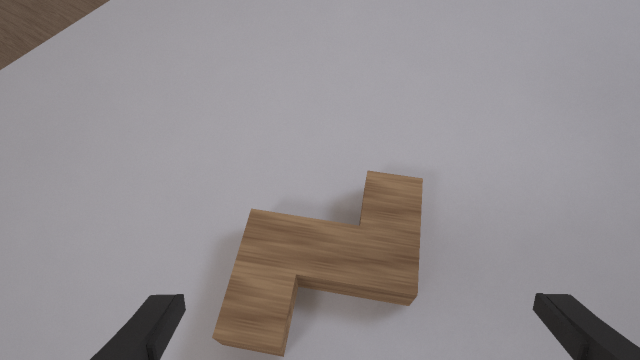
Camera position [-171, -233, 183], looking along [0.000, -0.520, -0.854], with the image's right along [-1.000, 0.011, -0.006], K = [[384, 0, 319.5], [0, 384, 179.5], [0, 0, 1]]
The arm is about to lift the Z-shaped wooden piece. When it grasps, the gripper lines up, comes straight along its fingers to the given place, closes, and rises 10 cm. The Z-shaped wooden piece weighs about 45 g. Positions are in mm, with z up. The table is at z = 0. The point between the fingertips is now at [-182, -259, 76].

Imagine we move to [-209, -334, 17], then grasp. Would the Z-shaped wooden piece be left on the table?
No
